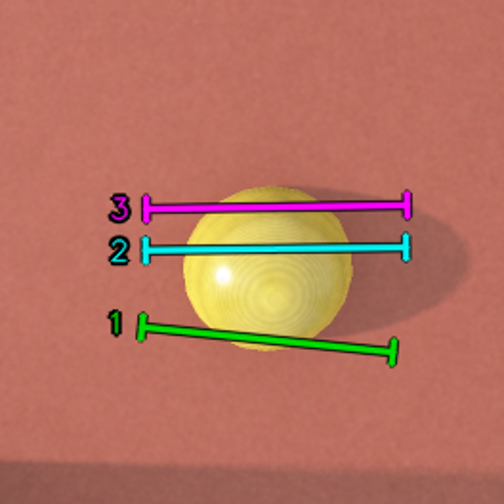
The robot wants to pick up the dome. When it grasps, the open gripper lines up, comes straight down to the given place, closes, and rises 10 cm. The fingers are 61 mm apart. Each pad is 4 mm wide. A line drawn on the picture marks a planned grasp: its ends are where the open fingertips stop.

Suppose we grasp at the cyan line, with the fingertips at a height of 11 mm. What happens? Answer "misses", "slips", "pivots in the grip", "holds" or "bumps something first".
slips
